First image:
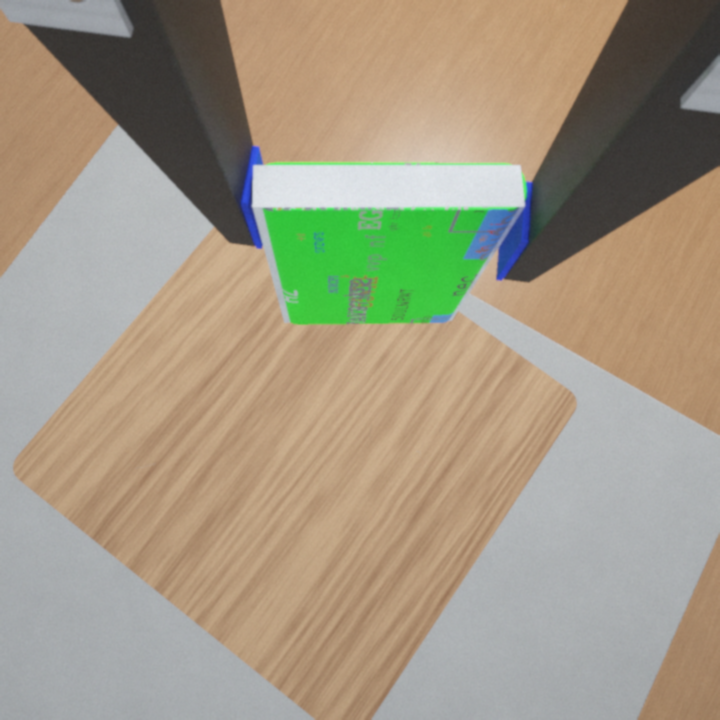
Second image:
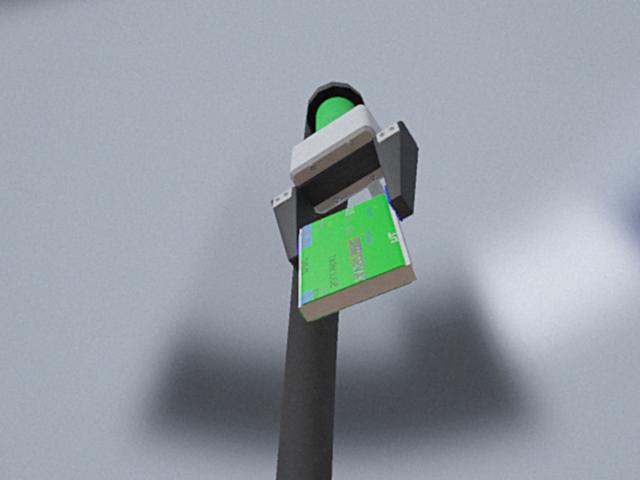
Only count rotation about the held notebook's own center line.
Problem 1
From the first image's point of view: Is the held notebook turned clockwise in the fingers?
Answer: no
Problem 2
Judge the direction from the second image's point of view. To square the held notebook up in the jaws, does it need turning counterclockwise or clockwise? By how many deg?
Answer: 9° counterclockwise
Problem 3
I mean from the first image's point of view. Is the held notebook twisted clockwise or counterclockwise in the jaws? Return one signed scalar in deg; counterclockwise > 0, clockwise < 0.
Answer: 9
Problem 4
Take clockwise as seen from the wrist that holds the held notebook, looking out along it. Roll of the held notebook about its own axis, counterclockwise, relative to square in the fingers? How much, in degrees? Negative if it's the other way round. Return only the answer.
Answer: 9
